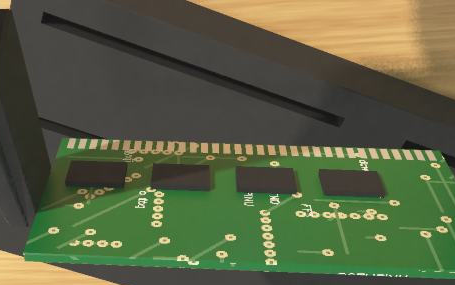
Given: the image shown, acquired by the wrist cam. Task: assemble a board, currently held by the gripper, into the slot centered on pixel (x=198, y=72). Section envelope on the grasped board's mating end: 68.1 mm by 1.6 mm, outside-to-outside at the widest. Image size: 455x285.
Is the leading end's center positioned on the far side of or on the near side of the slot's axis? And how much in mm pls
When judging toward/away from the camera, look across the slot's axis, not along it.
Far side, 3 mm
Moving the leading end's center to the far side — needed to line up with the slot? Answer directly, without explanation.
No
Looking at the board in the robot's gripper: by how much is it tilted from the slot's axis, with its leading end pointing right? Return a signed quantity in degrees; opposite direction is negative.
0
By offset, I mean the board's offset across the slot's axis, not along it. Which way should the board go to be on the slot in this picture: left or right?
left
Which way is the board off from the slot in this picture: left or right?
right
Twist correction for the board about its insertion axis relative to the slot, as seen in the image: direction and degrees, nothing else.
clockwise 18°
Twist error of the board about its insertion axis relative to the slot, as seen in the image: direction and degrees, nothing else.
counterclockwise 18°
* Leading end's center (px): (248, 147)
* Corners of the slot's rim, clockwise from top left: (45, 12), (343, 117), (337, 127), (43, 24)
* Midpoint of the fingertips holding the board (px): (252, 206)
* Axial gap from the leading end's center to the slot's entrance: 29 mm
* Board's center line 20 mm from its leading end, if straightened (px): (254, 208)
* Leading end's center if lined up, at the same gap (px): (197, 137)
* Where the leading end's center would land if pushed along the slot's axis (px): (241, 81)
